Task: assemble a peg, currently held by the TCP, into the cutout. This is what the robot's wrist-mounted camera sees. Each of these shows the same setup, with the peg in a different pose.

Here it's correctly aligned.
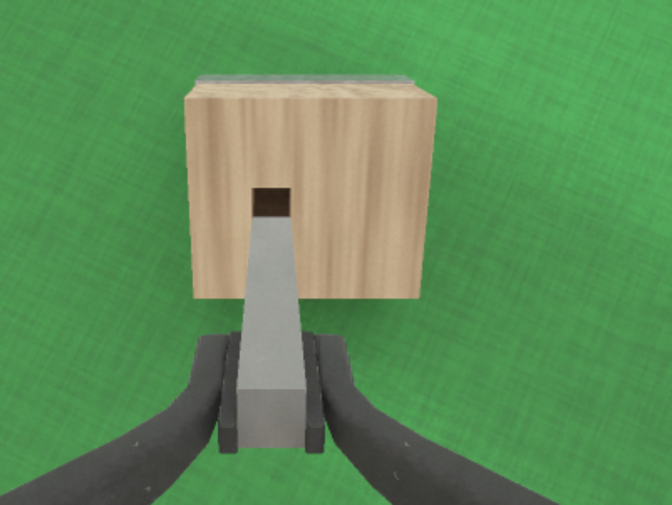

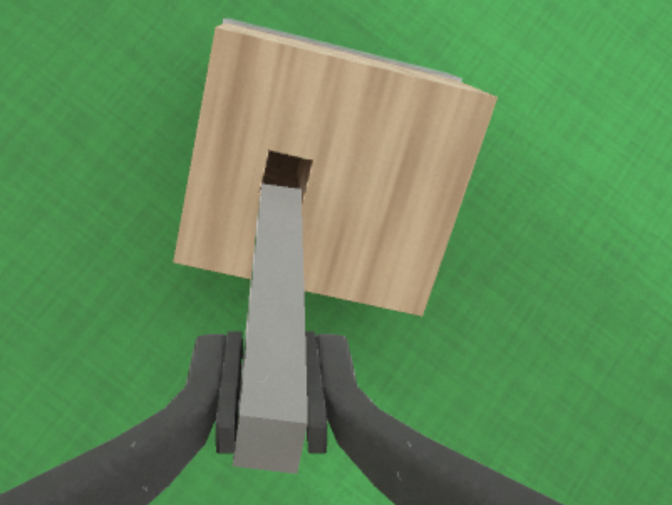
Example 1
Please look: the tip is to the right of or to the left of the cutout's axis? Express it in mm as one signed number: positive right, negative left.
-1.6

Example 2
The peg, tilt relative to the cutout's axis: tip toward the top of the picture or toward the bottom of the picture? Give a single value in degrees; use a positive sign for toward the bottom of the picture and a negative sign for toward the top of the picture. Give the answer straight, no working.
-8

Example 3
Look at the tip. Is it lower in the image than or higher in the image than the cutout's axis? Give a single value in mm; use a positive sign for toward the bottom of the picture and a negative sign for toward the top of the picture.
5.0

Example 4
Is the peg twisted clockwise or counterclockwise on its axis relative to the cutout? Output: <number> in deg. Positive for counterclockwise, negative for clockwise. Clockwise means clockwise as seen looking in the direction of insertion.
5

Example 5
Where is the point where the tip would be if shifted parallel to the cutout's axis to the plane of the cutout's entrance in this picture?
[278, 199]

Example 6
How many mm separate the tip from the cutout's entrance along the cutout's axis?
Unclear when looking along the axis: roughly 0 to 16 mm. A side view would settle it.

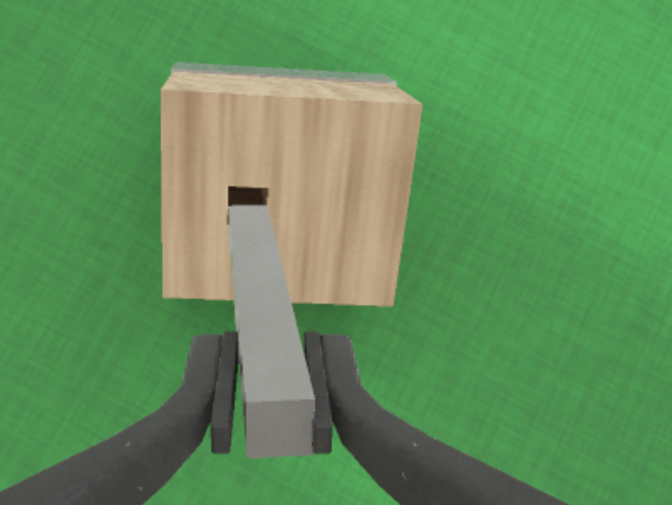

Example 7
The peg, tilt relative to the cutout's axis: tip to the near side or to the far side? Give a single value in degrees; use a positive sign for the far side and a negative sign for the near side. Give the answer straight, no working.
-2

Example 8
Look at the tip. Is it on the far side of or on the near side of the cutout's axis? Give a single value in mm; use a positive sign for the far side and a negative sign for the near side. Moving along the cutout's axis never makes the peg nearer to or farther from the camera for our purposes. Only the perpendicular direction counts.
-1.7

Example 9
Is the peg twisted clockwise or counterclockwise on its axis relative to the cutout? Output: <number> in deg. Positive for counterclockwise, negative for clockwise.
3

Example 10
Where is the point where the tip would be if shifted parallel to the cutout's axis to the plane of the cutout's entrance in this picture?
[247, 200]

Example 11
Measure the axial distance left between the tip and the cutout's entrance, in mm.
19.9

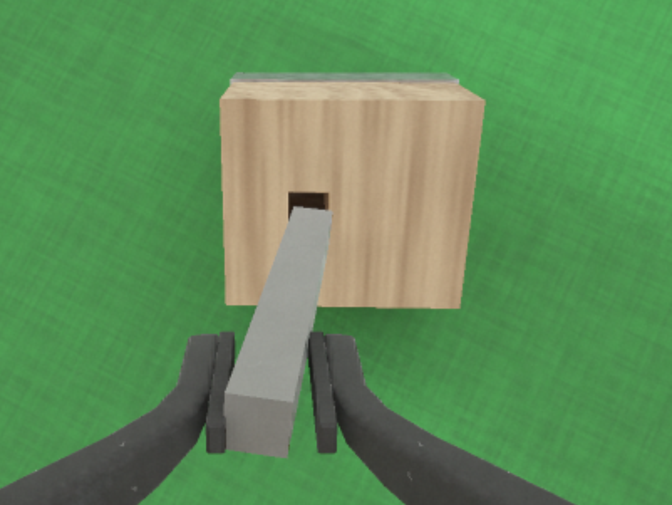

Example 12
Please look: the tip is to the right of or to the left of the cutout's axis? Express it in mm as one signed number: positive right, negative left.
0.7

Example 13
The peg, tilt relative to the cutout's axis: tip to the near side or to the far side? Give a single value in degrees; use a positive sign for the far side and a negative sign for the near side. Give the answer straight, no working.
-1

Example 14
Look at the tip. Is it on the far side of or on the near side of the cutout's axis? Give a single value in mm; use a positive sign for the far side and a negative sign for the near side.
-1.8

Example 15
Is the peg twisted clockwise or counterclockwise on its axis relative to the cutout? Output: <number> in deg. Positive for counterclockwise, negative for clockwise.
-5

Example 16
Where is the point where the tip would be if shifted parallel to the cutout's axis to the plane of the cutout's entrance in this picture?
[310, 205]

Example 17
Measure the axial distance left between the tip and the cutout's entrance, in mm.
19.1

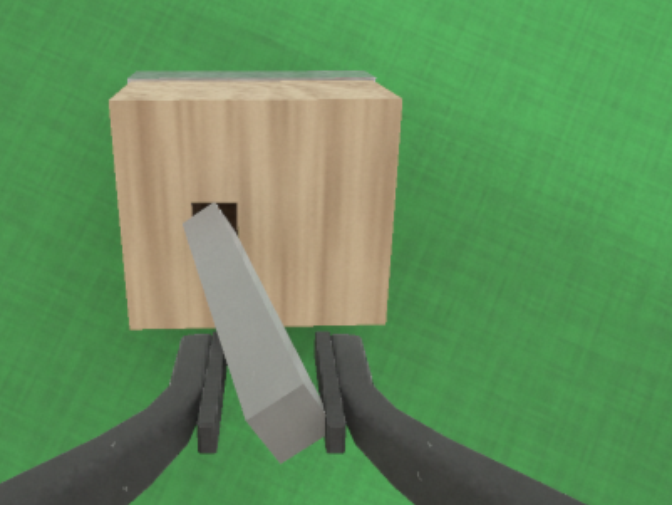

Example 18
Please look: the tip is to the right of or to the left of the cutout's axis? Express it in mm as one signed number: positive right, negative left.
-1.3

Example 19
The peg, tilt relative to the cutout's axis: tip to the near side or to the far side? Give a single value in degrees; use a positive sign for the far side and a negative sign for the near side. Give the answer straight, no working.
-1

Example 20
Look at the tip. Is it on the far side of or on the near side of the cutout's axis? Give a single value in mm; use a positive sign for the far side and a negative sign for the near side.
0.6

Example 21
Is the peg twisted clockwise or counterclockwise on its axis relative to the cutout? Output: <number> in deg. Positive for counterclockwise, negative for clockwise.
32

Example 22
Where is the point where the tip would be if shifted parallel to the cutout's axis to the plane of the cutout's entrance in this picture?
[209, 226]

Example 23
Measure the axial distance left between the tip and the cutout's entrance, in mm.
1.1

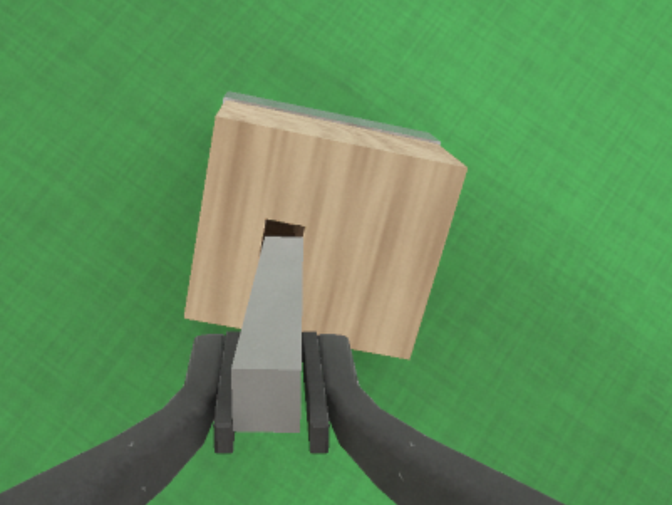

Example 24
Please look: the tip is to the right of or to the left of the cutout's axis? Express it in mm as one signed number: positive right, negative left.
0.5

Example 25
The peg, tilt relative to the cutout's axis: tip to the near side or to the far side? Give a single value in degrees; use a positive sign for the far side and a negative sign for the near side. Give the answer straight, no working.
4

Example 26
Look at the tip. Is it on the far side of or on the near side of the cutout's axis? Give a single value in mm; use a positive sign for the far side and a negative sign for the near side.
-1.8

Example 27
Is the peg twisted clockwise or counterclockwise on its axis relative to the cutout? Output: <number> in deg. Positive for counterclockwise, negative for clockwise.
11

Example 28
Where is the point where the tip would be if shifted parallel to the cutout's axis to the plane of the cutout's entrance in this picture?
[283, 235]

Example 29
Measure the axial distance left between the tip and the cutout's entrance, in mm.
17.4

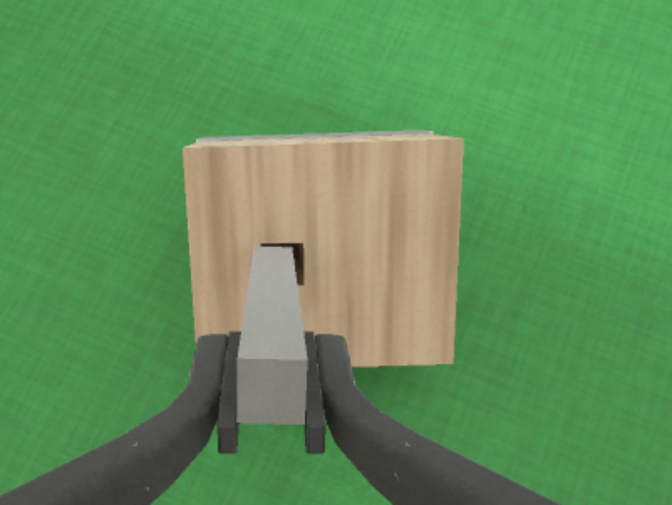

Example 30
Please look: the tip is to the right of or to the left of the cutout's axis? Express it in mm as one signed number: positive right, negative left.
-2.3

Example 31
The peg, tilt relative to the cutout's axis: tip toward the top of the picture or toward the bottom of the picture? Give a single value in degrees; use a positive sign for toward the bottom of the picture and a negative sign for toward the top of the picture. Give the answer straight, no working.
0

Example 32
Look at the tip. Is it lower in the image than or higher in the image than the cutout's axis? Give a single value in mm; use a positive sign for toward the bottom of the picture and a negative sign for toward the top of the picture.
0.1

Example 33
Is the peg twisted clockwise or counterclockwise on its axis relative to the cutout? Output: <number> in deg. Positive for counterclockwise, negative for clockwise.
-3

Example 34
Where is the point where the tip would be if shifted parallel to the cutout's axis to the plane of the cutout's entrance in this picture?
[272, 265]

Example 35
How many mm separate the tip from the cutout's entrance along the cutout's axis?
Unclear when looking along the axis: roughly 0 to 11 mm. A side view would settle it.
